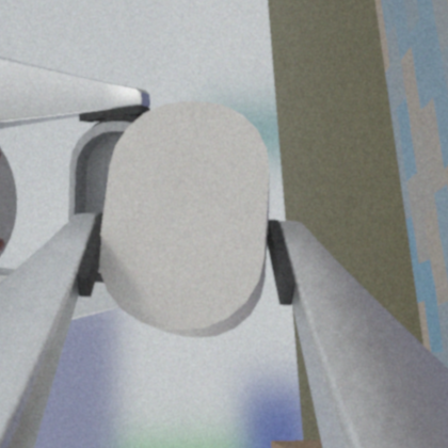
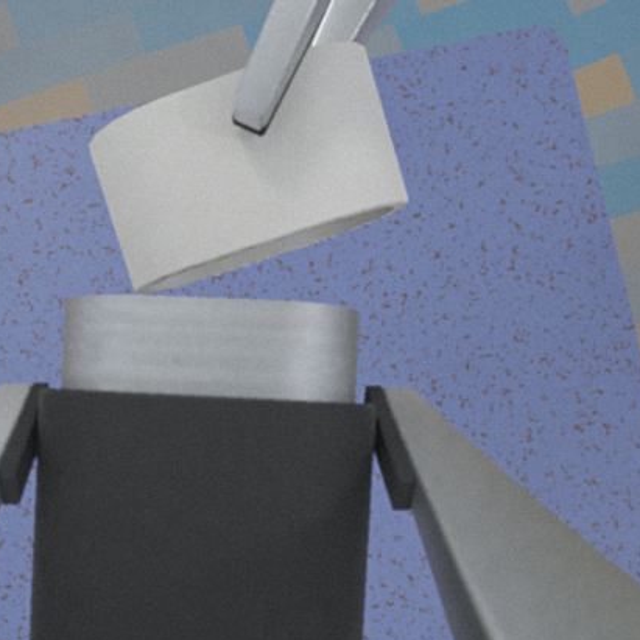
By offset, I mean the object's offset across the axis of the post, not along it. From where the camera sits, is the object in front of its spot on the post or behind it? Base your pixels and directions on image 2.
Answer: behind

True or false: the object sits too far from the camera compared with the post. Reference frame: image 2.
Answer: True

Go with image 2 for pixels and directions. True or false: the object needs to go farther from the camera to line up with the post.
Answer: False

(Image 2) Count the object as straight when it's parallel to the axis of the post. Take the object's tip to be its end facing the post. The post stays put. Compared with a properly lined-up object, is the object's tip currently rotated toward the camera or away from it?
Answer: The tip is rotated 5° away from the camera.

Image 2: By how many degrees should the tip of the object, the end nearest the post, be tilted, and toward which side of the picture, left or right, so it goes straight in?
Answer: 20° to the left

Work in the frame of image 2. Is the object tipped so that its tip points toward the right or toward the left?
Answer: Its tip points toward the right.

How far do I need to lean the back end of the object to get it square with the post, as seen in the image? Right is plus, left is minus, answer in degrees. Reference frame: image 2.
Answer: 20°

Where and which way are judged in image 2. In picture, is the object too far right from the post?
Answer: Yes
